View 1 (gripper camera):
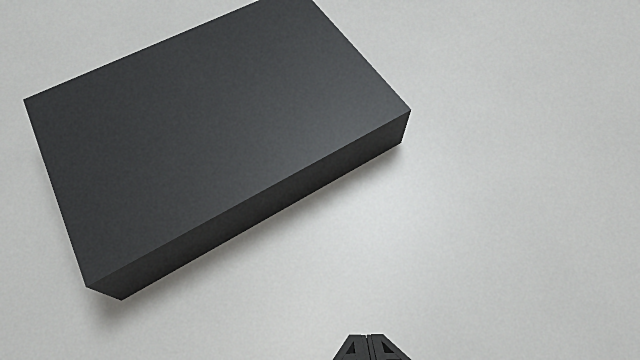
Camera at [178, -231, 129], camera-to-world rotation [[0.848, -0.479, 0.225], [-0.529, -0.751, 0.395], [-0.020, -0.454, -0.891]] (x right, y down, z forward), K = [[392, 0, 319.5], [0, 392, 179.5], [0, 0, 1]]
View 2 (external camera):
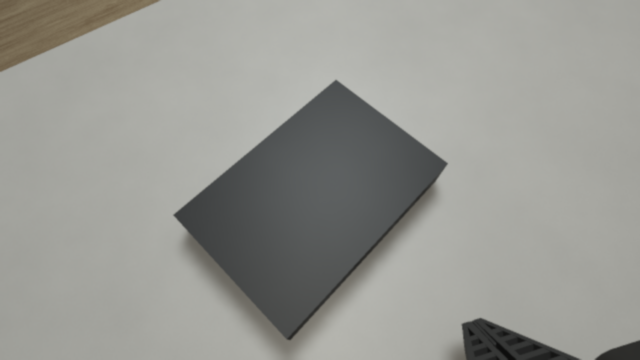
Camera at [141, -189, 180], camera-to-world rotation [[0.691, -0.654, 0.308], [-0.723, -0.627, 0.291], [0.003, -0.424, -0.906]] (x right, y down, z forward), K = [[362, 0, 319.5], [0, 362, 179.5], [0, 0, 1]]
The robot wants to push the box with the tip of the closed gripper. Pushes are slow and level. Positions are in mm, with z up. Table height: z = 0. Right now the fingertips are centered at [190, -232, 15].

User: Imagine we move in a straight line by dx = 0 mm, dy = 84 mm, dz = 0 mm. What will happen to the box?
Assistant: It slides along with almost no turn.
